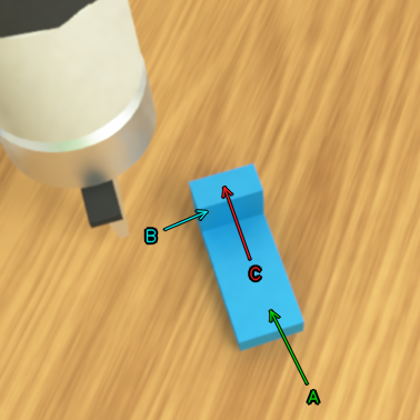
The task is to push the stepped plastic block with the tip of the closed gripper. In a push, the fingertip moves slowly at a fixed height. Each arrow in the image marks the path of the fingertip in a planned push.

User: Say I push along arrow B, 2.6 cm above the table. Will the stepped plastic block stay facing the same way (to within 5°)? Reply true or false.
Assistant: false
